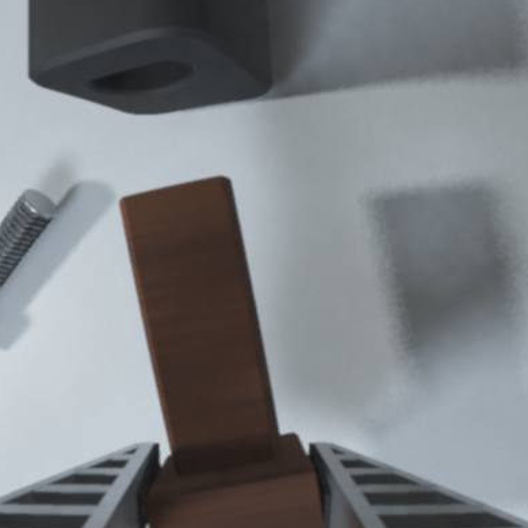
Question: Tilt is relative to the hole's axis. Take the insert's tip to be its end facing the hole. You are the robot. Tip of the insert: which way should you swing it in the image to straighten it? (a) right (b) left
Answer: a
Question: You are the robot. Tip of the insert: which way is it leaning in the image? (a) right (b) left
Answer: b
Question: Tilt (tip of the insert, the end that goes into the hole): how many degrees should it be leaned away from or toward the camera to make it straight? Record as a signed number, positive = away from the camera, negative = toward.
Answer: -6.6°
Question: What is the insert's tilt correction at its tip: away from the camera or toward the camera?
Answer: The tip needs 6.6° toward the camera.
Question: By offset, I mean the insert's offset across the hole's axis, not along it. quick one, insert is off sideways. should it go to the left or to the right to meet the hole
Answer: to the left
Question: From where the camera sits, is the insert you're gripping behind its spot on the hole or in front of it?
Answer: In front
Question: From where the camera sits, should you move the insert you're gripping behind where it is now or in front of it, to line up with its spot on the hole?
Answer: Behind
